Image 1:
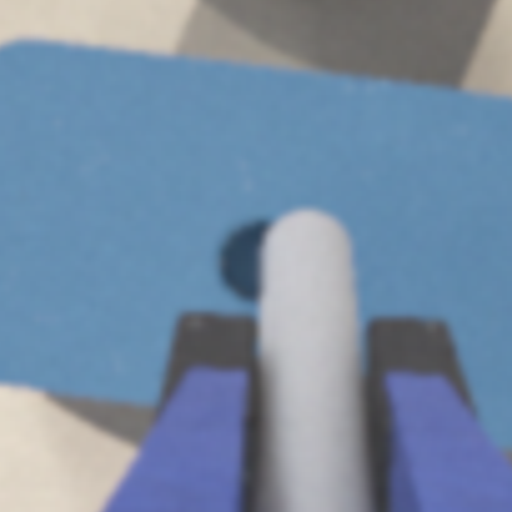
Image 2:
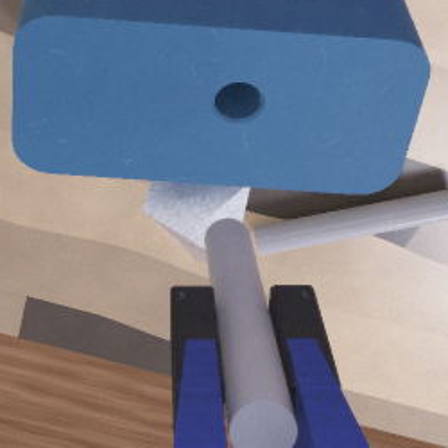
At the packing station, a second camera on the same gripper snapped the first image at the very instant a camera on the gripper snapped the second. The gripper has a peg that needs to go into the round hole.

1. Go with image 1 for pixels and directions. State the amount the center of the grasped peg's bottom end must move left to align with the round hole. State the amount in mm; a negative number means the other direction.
6
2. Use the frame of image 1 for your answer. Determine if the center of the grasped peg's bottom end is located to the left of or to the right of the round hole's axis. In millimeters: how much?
right, 6 mm
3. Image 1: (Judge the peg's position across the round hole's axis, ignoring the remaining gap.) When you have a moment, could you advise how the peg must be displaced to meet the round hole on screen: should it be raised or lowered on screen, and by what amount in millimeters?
Lowered, 2 mm
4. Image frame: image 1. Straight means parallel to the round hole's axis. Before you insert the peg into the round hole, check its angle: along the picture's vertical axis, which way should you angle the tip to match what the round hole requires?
Down
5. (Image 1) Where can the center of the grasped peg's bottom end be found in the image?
(307, 251)
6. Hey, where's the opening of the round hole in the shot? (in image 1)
(260, 262)
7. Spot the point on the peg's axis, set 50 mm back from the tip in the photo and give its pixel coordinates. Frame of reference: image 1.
(313, 469)
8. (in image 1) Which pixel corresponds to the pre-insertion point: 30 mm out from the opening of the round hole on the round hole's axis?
(259, 265)
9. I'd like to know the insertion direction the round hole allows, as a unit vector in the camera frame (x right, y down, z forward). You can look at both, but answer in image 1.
[0.00, 0.01, 1.00]
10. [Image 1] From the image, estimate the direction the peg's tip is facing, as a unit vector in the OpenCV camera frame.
[0.01, -0.37, 0.93]
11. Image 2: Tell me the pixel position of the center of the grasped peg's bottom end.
(227, 239)
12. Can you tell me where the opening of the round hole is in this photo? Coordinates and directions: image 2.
(238, 102)
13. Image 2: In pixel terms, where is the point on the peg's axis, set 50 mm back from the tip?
(250, 363)
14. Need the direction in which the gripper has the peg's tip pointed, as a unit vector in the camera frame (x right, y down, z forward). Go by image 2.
[0.03, -0.20, 0.98]
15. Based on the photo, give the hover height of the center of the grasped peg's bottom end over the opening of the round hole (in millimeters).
46 mm
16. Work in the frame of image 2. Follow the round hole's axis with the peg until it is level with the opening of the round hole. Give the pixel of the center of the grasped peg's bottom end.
(216, 109)
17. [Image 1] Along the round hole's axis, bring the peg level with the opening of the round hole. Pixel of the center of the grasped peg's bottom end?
(298, 249)
